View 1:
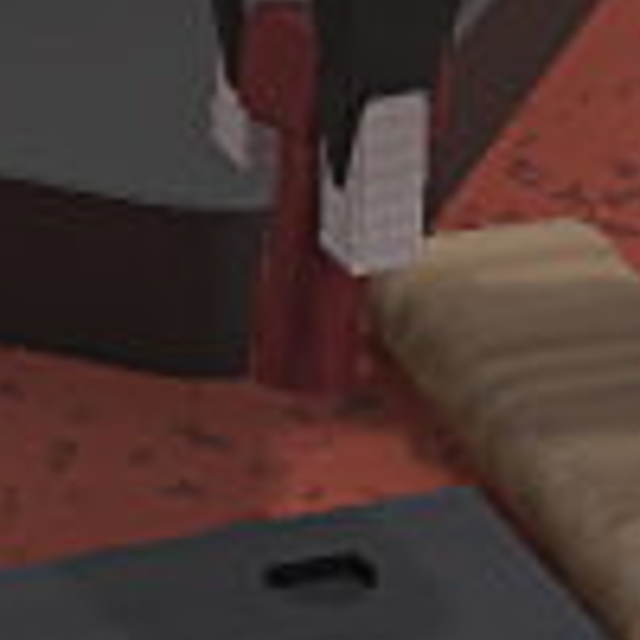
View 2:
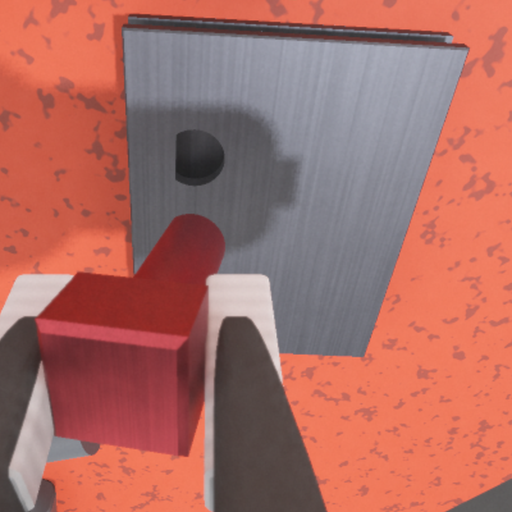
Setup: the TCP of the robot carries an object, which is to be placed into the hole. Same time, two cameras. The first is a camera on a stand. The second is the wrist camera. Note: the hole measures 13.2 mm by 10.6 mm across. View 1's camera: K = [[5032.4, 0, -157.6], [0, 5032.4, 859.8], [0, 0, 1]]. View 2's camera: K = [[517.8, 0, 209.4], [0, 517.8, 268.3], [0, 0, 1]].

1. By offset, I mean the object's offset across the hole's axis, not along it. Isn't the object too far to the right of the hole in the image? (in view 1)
No
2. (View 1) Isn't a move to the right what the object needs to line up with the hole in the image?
Yes
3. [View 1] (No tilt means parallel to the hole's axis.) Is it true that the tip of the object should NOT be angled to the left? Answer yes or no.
yes
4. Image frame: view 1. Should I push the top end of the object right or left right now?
Left
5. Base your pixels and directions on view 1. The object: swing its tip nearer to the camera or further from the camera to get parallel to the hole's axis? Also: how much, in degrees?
14° further
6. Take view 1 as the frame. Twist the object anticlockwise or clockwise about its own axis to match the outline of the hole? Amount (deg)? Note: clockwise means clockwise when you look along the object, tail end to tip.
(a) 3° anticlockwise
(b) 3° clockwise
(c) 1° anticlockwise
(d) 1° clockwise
b
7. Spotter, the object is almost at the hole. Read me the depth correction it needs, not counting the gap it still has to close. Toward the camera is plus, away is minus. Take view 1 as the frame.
-2.3 mm
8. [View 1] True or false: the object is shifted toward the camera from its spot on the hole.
True
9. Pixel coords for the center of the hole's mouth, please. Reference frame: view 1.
(320, 576)
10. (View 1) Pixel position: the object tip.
(300, 380)
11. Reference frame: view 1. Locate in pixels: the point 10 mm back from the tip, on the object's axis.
(313, 293)
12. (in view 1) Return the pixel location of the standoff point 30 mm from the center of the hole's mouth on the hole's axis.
(332, 343)
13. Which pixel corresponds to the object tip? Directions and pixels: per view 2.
(192, 244)
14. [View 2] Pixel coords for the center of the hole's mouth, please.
(194, 158)
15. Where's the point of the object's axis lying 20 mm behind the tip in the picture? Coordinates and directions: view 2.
(163, 300)
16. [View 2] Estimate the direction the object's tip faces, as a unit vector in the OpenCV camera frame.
[0.18, -0.44, 0.88]
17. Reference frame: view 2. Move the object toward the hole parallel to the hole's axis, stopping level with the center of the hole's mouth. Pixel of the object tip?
(197, 175)
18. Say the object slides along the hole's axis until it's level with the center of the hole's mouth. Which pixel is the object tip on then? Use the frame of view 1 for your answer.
(290, 585)
